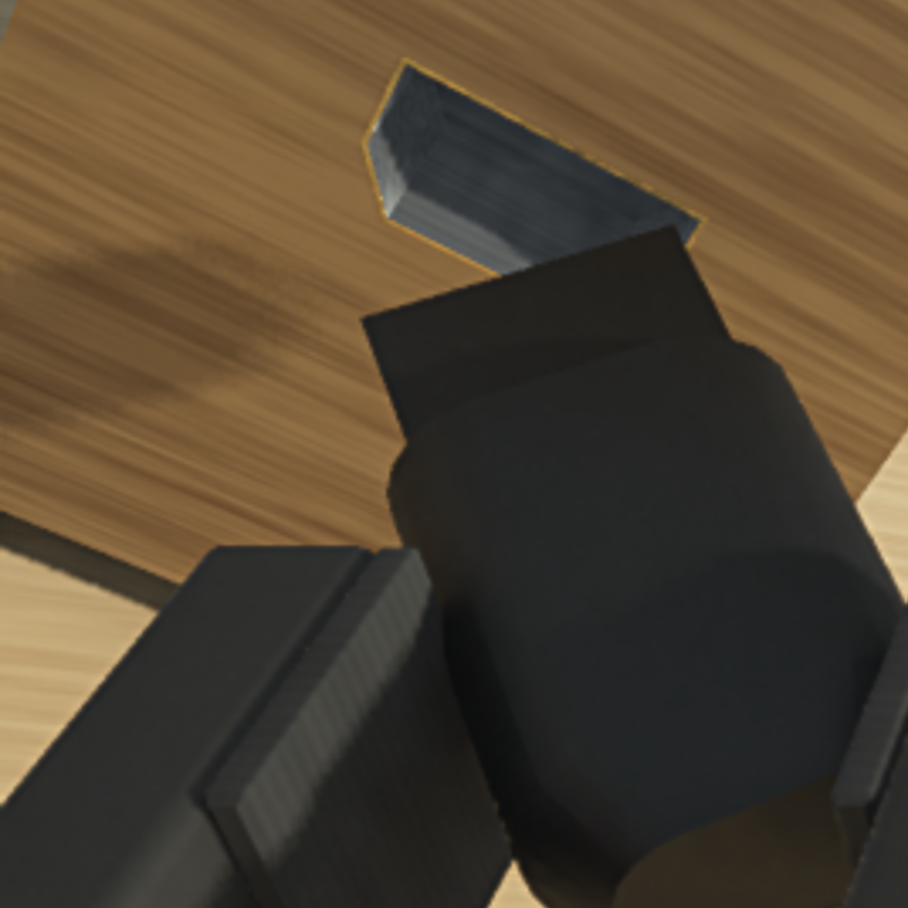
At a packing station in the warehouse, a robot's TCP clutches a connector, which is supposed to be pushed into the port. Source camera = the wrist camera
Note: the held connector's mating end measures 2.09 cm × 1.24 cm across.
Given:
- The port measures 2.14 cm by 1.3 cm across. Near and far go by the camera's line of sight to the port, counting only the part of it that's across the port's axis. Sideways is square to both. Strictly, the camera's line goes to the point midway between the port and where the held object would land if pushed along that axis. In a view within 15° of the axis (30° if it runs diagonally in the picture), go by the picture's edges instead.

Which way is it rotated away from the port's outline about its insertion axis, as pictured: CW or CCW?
CCW

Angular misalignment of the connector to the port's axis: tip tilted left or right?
Left

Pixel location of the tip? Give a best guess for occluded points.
[547, 335]

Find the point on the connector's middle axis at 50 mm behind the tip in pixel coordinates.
[773, 847]

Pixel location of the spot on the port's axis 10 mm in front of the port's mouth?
[482, 281]

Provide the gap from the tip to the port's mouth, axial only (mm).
12.4 mm

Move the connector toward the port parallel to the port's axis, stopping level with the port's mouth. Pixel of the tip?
[593, 241]
